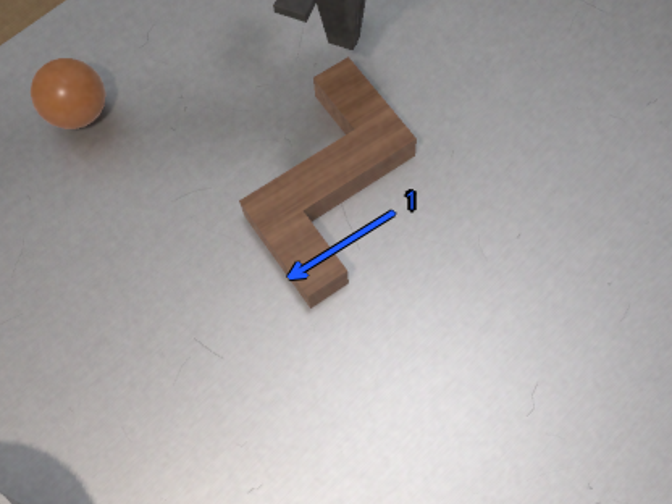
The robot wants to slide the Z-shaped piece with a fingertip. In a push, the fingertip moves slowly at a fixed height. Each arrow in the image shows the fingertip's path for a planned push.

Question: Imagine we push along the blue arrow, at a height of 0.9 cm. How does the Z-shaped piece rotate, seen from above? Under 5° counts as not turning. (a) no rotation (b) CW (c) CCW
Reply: b
